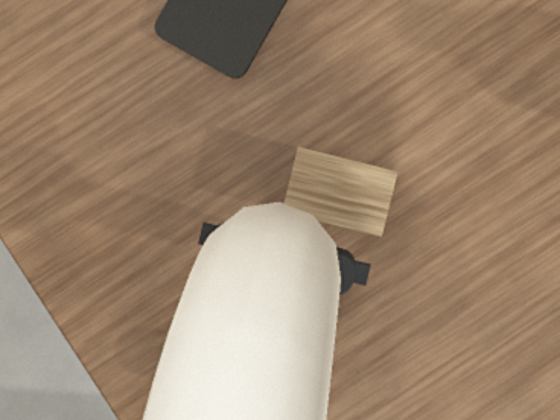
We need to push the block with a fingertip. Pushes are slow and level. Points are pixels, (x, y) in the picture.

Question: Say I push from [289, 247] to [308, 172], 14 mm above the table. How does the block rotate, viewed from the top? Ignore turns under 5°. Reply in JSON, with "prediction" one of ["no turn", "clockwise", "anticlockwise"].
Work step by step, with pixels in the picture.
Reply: In the picture, it goes mostly up.
The center of mass is at [340, 191].
The push's line passes left of the center of mass.
Pushing up, left of the center of mass, turns it clockwise.
Answer: {"prediction": "clockwise"}
